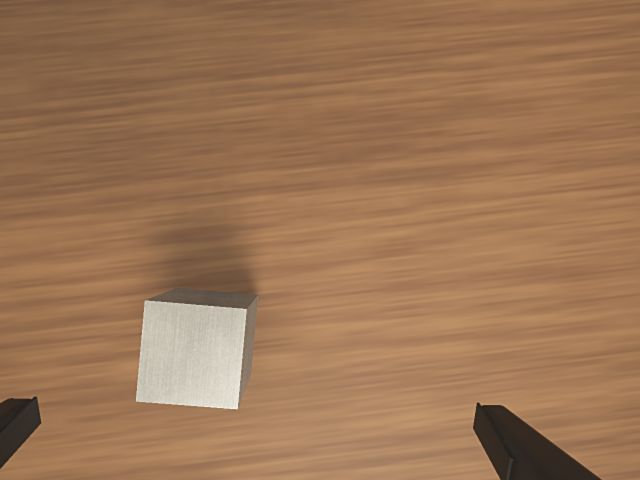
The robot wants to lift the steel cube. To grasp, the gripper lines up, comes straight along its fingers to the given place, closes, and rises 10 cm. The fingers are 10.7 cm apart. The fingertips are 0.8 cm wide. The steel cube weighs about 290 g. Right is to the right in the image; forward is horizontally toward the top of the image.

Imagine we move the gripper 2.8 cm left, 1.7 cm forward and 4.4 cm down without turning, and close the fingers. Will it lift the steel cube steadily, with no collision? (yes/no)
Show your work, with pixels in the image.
Open fingertips: [39, 309] and [347, 316]
Their height above the table: 2.4 cm
Way in: clear.
The fingers overlap it by 1.0 cm from their tips.
Width at the pads: 3.3 cm
Once gripped, the pads press on it head-on.
Weight: about 290 g
Center of mass: [203, 342]
The pads can hold that.
Answer: yes

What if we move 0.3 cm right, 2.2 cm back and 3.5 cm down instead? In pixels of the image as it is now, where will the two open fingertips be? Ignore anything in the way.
[117, 431] and [441, 435]

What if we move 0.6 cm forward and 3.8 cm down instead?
[112, 344] and [429, 350]
